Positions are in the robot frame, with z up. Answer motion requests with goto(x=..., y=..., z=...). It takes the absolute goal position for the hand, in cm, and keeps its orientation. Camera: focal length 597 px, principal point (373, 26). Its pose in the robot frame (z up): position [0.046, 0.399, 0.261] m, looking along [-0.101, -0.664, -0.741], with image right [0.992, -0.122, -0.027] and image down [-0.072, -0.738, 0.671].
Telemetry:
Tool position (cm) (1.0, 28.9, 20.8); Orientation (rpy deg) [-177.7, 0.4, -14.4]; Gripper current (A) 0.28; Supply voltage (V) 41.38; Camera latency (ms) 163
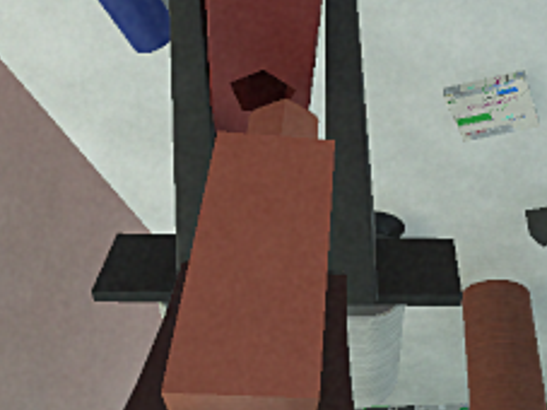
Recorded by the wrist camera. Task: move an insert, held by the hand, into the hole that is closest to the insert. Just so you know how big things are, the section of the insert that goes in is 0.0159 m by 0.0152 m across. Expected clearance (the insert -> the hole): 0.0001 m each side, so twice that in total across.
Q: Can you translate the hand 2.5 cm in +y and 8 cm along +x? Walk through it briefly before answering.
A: Now at (1.0, 28.9, 20.8)
Move by (8.0, 2.5, 0.0)
x: 1.0 + 8.0 = 9.0
y: 28.9 + 2.5 = 31.4
z: 20.8 + 0.0 = 20.8
So: goto(x=9.0, y=31.4, z=20.8)
